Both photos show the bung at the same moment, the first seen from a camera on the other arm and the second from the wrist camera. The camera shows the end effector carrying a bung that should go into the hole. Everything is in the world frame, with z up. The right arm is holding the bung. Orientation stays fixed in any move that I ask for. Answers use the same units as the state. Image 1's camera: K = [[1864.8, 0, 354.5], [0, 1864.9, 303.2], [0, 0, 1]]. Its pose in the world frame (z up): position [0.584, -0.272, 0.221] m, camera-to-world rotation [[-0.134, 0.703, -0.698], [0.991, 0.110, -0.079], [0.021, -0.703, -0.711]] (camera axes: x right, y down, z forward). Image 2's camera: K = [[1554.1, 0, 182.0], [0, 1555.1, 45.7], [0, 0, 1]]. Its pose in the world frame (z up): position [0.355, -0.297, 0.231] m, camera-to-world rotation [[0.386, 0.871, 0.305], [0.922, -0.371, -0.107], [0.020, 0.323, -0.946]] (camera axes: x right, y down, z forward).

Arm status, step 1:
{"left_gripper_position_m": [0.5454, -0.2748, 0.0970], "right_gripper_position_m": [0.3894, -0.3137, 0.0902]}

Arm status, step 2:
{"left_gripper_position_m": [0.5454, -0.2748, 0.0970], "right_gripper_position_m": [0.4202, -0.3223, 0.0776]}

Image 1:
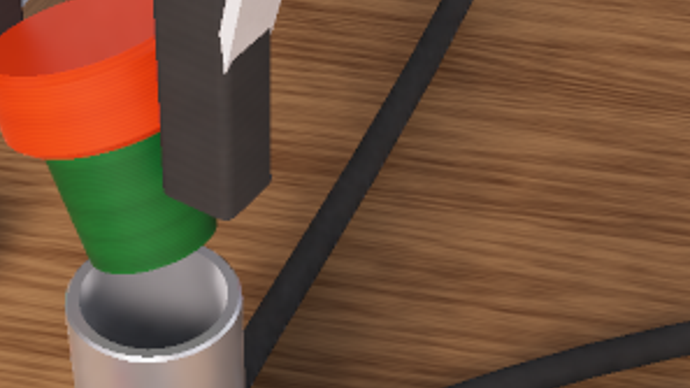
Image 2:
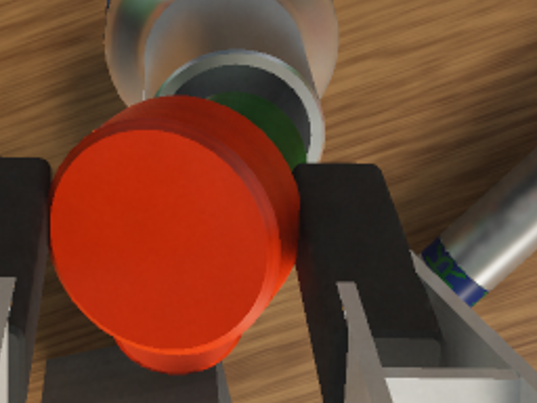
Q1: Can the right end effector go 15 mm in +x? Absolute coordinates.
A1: [0.4352, -0.3223, 0.0776]
